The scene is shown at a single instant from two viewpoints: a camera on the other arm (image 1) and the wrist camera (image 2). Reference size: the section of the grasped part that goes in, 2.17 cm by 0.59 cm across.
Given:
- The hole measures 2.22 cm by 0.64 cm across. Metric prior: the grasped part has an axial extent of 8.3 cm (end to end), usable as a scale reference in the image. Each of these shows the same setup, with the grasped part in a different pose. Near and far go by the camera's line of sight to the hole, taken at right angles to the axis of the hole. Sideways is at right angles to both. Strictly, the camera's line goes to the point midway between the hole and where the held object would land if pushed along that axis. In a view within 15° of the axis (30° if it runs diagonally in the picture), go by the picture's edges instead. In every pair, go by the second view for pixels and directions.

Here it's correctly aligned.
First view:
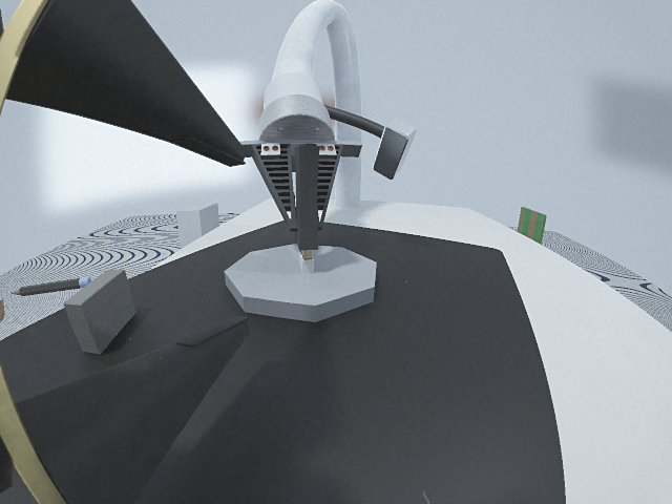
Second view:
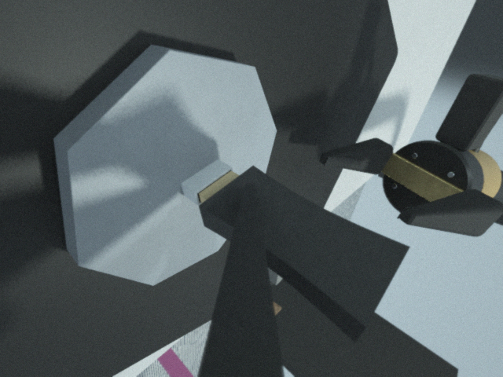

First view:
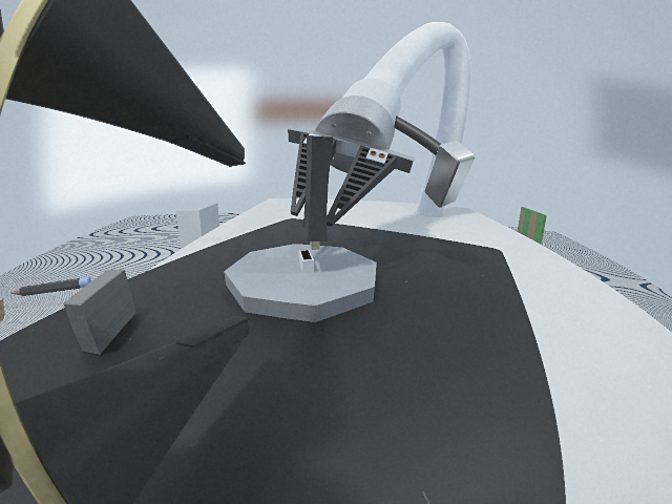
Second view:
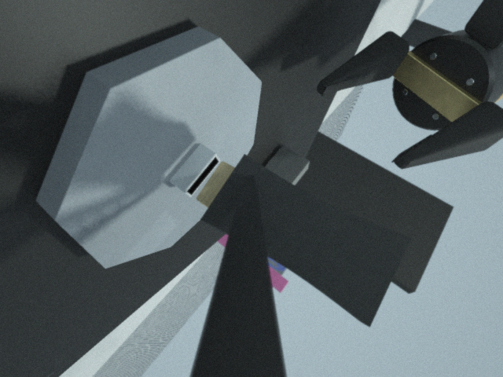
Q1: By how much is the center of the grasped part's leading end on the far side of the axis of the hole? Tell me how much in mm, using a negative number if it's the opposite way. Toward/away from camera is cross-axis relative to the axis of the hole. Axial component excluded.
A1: -6.3
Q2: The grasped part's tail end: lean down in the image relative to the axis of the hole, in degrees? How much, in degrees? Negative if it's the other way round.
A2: -6
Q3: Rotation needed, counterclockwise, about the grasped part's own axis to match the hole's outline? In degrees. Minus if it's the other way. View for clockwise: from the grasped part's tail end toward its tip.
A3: +1
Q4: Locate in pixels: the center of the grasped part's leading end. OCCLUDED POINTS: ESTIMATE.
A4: (210, 181)
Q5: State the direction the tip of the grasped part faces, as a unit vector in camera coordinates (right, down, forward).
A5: [-0.84, -0.46, 0.30]

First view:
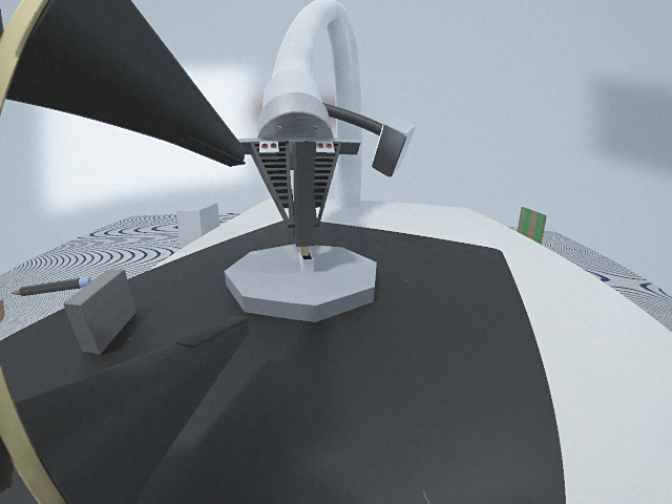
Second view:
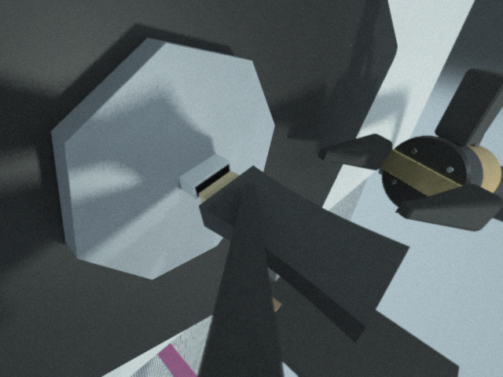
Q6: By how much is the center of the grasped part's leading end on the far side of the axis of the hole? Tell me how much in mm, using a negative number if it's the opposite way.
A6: +0.9
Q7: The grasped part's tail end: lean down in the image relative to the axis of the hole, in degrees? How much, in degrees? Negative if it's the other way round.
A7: 0
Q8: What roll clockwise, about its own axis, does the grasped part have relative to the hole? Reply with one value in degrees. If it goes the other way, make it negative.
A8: 0
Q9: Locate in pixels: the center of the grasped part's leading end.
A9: (216, 186)
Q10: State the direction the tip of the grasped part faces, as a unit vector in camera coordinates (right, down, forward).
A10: [-0.74, -0.43, 0.51]
